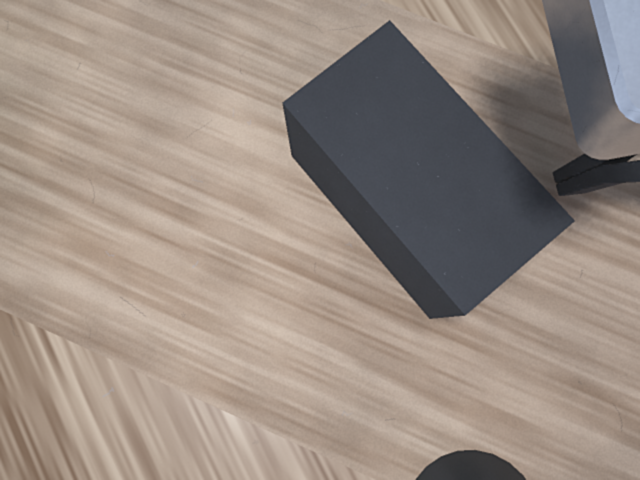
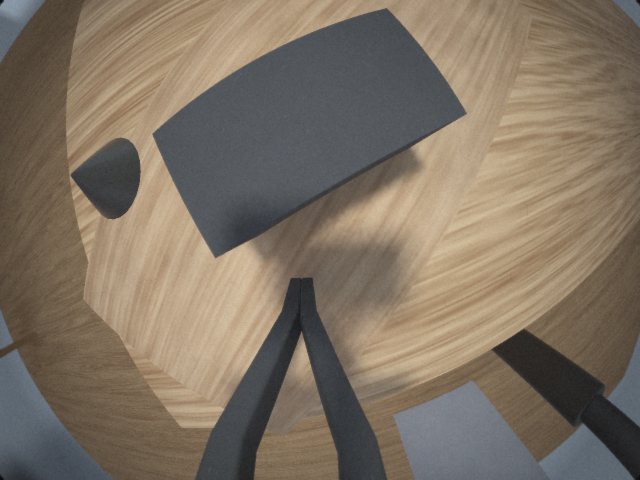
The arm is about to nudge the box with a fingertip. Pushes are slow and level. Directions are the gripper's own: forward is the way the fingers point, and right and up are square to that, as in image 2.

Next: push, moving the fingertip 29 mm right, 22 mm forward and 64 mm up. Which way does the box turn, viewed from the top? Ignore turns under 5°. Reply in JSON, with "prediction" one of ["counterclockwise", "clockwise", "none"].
{"prediction": "counterclockwise"}
